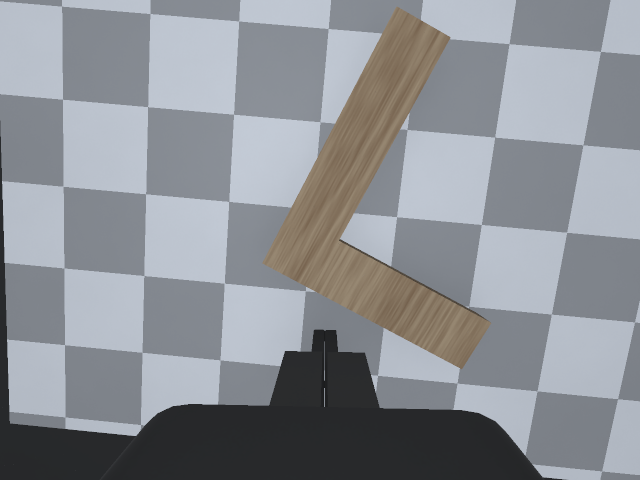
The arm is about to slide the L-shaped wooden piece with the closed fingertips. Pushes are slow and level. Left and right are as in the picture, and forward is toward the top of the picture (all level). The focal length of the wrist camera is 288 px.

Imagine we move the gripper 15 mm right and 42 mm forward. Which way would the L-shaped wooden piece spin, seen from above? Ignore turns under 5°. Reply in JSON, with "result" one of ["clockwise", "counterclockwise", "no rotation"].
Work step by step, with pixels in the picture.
The push goes from [324, 346] to [353, 269].
In the picture, it goes mostly up.
The center of mass is at [370, 216].
The push's line passes through the center of mass.
Pushing up, through the center of mass, slides it with almost no turn.
Answer: {"result": "no rotation"}

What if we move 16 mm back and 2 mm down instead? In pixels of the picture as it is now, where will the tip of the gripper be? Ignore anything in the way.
[324, 371]
